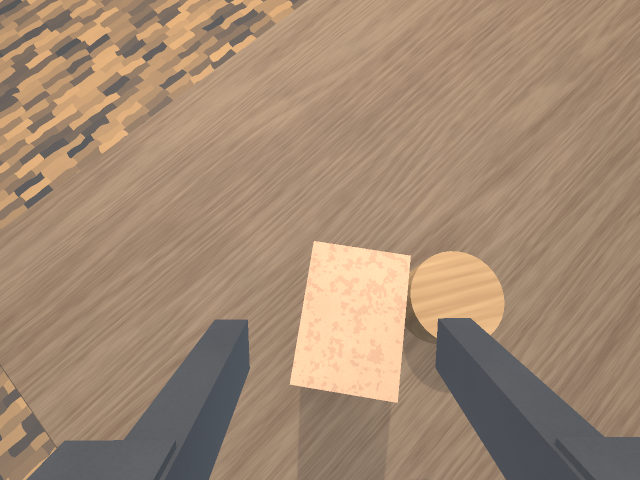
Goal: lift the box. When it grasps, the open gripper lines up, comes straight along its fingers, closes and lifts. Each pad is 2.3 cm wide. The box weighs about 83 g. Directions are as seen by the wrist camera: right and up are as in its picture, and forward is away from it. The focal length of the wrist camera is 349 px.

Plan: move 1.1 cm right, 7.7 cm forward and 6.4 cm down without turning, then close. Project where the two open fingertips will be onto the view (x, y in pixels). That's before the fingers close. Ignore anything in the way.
(291, 406) and (414, 405)

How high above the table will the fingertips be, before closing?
2.1 cm

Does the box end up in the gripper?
No
